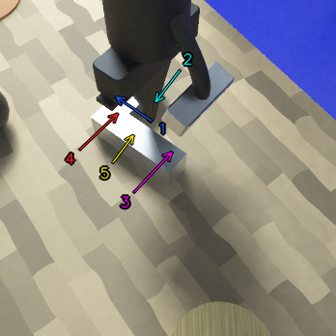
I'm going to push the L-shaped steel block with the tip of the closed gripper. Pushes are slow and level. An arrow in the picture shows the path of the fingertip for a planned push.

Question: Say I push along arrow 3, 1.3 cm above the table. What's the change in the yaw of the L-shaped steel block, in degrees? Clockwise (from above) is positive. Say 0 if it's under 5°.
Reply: -25
